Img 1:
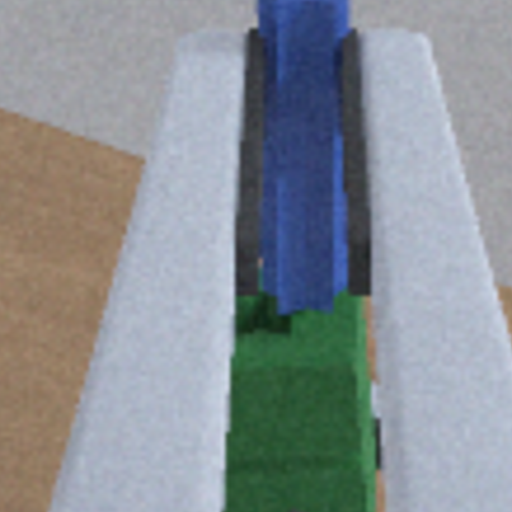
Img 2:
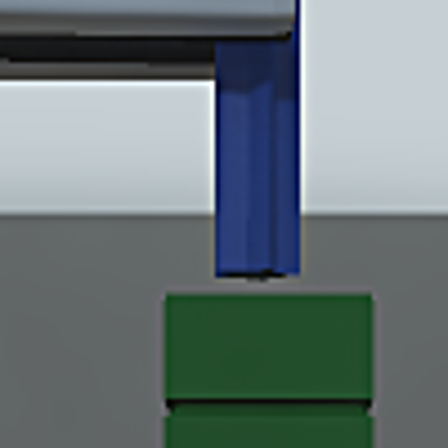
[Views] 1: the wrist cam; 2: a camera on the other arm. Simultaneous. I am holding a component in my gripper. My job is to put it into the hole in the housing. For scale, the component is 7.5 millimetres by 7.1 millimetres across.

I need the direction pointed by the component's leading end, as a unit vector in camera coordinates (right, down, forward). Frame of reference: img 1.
[-0.01, 0.91, 0.42]
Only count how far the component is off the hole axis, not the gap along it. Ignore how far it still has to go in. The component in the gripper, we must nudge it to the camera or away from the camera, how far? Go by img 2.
Away from the camera, 4 mm.
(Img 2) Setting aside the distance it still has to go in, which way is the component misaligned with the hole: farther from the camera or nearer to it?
Nearer
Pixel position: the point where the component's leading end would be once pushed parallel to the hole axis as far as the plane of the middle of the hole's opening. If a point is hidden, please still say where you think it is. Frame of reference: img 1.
(306, 320)
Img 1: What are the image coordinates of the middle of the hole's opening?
(261, 314)
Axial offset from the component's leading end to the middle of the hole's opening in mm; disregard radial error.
3 mm
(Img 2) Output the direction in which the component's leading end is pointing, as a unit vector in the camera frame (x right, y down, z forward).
[0.00, 1.00, 0.00]
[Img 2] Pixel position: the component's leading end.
(253, 275)
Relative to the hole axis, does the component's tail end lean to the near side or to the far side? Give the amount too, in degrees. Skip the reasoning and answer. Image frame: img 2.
Near side, 4.6°
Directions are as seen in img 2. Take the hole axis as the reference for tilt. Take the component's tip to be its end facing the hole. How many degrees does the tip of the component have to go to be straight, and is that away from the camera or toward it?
4.6°, toward the camera
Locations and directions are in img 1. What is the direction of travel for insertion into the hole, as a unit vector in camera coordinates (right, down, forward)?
[0.07, 0.91, 0.41]
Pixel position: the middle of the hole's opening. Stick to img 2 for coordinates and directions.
(268, 313)
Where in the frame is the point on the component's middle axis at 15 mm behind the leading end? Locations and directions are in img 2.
(253, 100)
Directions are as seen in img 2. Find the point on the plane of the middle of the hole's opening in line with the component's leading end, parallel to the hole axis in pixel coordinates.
(253, 303)
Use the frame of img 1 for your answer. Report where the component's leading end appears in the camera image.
(304, 295)
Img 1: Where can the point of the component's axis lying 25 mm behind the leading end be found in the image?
(304, 25)
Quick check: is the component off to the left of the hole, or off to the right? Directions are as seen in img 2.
It's off to the left.
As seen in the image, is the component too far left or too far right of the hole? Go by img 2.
Too far left
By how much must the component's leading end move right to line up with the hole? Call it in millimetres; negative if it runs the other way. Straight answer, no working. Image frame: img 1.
-4
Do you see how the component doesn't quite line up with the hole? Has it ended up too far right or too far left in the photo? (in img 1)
It's ended up too far right.
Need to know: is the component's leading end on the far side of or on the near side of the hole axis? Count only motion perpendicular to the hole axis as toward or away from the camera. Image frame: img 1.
Near side
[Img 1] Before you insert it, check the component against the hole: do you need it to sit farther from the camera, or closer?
Farther
